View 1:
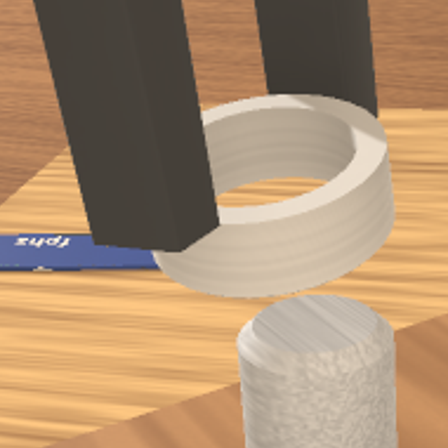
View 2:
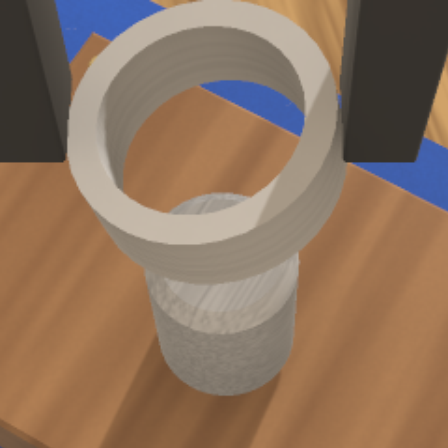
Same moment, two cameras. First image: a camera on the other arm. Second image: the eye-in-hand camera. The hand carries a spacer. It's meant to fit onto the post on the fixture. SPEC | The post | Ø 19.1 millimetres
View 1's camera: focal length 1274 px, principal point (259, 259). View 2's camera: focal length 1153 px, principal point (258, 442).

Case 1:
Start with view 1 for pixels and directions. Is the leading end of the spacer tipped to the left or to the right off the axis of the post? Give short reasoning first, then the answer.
Leading end at (272, 226)
10 mm back along its center line: (259, 153)
If it were straight, that would be at (267, 147)
The difference has a component of 7.7 px to the left
At about 8.68 px/mm, that's 7.7 / 8.68 = 0.9 mm
Its back end leans asin(0.9 / 10) = 5° that way, so its leading end points to the right
Final answer: Right
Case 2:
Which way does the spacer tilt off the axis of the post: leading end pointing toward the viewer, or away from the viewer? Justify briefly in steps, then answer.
Leading end at (272, 226)
10 mm back along its center line: (259, 153)
If it were straight, that would be at (267, 147)
The difference has a component of 4.6 px toward the viewer
At about 2.98 px/mm, that's 4.6 / 2.98 = 1.5 mm
Its back end leans asin(1.5 / 10) = 9° that way, so its leading end points away from the viewer
Final answer: Away
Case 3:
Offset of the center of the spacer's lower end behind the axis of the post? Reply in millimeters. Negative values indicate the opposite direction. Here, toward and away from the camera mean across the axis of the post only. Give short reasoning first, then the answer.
View 1: leading end at (272, 226), post at (314, 322)
View 2: leading end at (218, 166), post at (221, 254)
Let g be the gap along the axis, d the offset away from view 1's camera, and s the offset to the right in view 1
s ≈ -4.3 mm
In view 1 it looks 11.6 mm out along the axis: 0.88 g + 0.47 d + 0.01 s = 11.6
In view 2 it looks 0.4 mm across the axis (right is positive): 0.89 d + 0.46 s = 0.4
Solving: g = 11.8 mm, d = 2.7 mm
Final answer: 2.7
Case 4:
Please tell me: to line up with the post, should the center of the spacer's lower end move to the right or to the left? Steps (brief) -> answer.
Leading end at (272, 226), post at (314, 322)
Gap along the axis ≈ 11.8 mm
Pushed straight on, it lands at (278, 314)
Its miss has a component of 35.1 px to the left
Scale that way ≈ 8.21 px/mm
Offset = 35.1 / 8.21 = 4.3 mm
Final answer: Right
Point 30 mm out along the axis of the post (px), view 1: (300, 83)
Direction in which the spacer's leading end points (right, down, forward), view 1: [0.15, 0.82, 0.55]
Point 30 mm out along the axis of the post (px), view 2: (211, 114)
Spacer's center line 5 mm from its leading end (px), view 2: (209, 143)
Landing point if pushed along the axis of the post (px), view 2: (222, 217)
